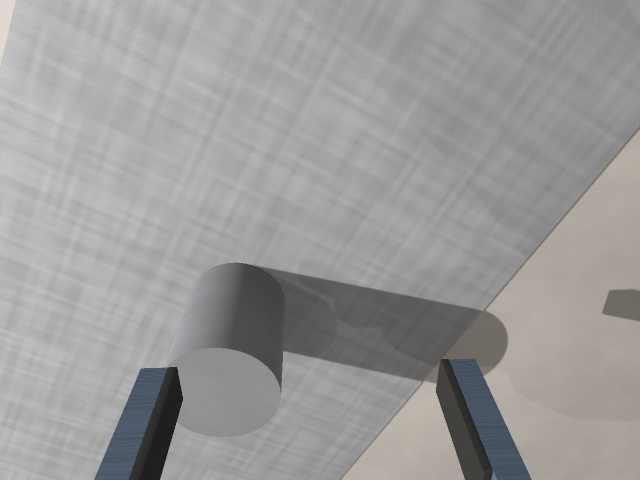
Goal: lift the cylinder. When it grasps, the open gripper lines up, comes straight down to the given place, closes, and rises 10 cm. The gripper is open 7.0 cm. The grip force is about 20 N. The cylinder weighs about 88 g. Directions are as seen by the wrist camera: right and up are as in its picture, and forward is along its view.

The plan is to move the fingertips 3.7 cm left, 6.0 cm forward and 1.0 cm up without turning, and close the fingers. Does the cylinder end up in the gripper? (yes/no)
no

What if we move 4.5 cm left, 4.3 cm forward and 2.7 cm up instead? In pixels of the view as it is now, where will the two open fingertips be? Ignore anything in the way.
[90, 272] and [284, 268]

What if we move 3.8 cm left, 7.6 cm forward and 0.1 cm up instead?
[145, 327] and [307, 323]
